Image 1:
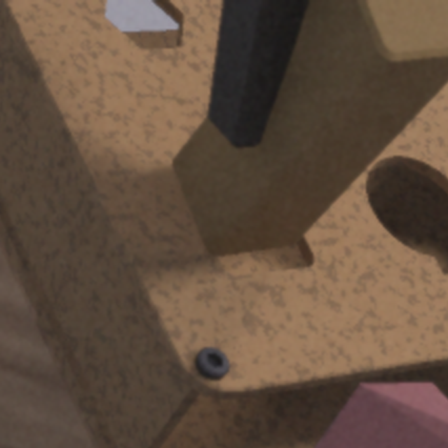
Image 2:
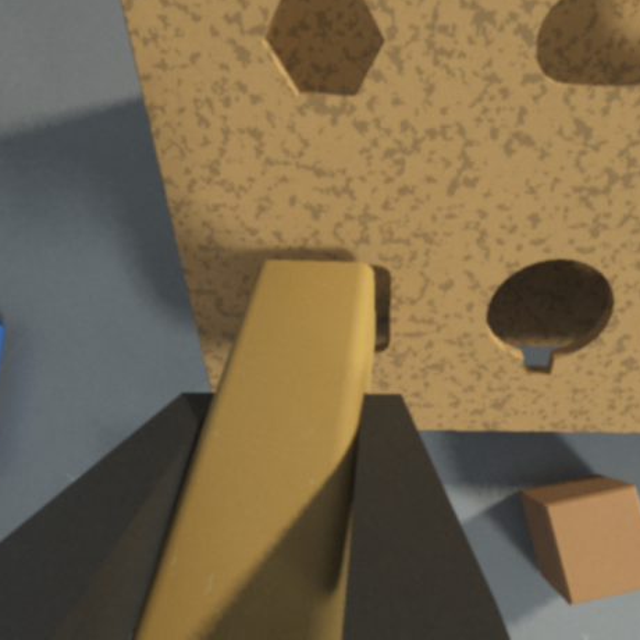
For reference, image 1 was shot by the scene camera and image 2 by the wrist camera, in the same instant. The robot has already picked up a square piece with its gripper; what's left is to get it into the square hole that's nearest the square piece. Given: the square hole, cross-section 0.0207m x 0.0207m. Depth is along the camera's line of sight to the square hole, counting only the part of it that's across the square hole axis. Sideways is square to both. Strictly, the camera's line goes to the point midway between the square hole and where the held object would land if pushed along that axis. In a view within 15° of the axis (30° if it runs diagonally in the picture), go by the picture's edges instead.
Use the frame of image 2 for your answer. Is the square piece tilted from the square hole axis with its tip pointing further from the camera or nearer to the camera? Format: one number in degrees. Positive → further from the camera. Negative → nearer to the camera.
-9
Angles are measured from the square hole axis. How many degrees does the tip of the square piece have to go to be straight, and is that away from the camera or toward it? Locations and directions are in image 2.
9°, away from the camera
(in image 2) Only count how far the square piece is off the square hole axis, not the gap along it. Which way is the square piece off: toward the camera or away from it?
Toward the camera, 3.1 mm.
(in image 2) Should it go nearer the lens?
No
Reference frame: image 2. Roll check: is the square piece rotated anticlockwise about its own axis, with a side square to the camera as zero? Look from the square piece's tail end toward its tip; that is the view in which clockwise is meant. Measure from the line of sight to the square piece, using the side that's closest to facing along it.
Yes
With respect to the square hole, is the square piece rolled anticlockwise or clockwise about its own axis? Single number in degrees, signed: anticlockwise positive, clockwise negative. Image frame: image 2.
1
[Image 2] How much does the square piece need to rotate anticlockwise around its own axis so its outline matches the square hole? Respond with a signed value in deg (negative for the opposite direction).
-1
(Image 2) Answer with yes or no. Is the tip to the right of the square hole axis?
No
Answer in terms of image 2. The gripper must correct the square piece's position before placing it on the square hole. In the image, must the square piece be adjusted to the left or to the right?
To the right
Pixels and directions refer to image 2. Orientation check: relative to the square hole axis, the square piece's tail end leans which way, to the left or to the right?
Left
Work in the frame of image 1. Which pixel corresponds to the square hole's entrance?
(250, 224)
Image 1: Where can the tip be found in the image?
(234, 202)
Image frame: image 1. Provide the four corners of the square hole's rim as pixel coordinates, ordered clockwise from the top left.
(180, 182), (272, 173), (319, 265), (227, 277)
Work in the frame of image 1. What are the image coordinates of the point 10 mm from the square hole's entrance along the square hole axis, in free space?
(274, 189)
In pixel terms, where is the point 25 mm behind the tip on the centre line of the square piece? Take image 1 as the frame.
(297, 129)
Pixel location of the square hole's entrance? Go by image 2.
(336, 311)
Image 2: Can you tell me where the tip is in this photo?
(319, 301)
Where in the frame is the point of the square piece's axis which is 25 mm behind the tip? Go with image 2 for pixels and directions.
(297, 411)
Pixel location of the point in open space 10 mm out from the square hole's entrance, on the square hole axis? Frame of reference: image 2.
(332, 343)
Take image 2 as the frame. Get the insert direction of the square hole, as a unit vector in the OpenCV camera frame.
[0.03, -0.57, 0.82]
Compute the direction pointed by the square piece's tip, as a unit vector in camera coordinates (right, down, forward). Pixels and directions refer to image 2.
[0.08, -0.68, 0.72]
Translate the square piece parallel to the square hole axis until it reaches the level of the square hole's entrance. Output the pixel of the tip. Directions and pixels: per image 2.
(320, 295)
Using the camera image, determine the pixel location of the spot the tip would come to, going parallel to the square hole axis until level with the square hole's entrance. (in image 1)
(229, 209)
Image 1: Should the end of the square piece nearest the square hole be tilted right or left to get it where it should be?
right
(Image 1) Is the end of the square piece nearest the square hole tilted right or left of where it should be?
left
